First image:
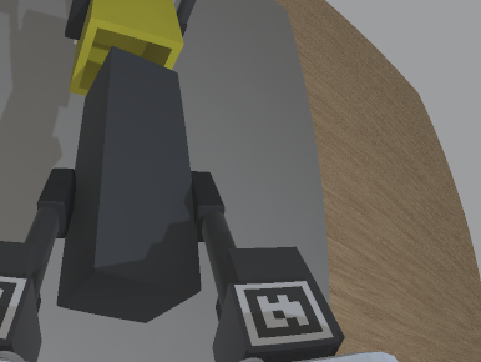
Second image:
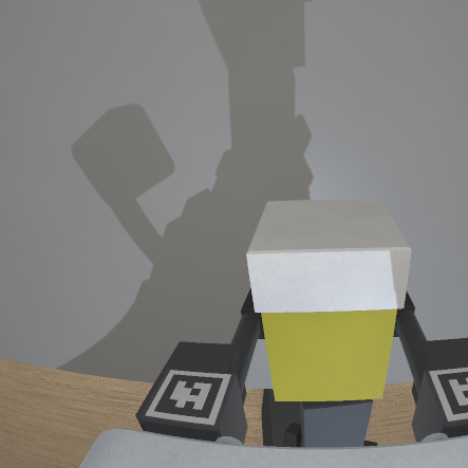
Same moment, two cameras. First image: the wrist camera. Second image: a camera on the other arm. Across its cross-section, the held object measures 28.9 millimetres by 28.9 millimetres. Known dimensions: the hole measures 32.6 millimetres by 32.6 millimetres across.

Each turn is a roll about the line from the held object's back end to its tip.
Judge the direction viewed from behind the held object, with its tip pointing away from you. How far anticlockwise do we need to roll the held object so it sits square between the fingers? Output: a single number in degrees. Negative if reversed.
25
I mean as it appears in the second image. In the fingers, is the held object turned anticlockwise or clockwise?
Anticlockwise
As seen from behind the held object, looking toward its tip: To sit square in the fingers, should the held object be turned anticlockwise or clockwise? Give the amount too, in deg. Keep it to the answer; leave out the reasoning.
Anticlockwise, 25°
